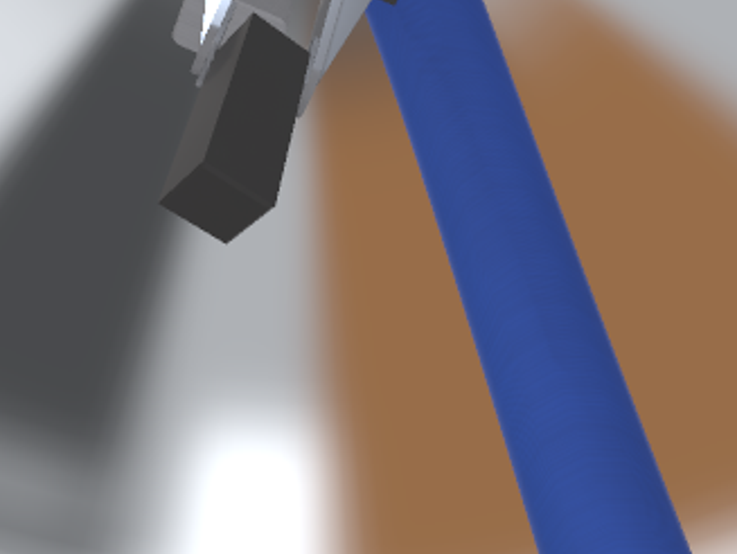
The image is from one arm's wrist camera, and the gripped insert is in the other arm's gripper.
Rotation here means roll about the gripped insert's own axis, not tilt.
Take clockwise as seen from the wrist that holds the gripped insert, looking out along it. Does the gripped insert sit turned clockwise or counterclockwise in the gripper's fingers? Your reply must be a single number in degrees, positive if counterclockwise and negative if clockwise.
16

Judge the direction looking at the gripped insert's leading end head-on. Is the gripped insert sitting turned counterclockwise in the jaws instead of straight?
No
